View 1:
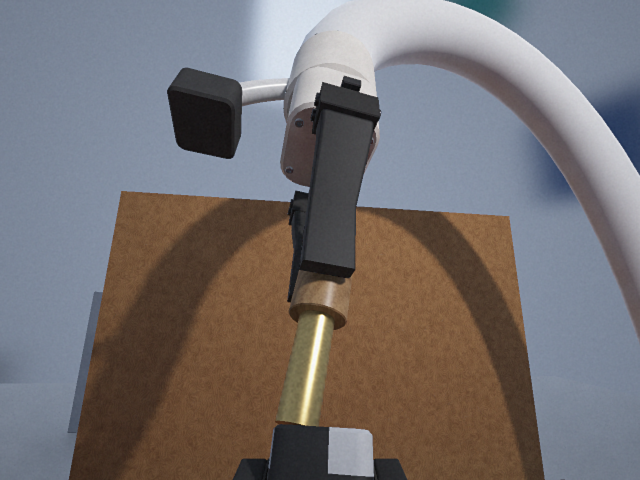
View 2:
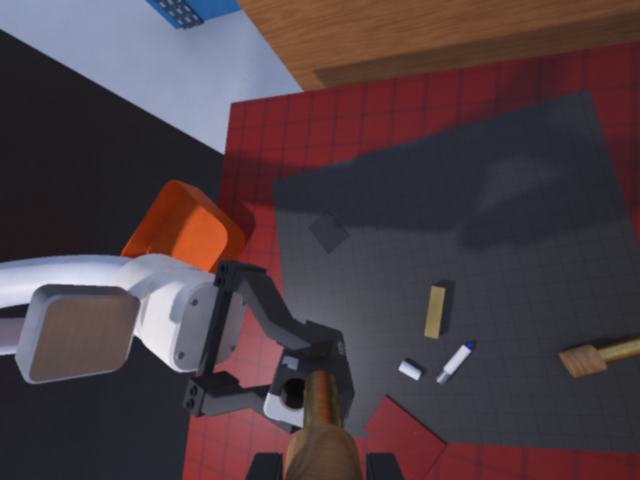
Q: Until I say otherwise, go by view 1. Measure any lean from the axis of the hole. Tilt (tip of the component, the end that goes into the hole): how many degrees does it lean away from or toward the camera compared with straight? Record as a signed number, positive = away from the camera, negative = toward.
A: -3°

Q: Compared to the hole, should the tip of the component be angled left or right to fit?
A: Right.

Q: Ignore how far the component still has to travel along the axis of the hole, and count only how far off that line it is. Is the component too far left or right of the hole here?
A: left

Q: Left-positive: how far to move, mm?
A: -7.0 mm

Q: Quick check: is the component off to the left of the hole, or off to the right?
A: It's off to the left.

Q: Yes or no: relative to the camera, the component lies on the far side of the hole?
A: Yes

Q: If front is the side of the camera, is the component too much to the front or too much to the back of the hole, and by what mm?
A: Too much to the back, 10.0 mm.
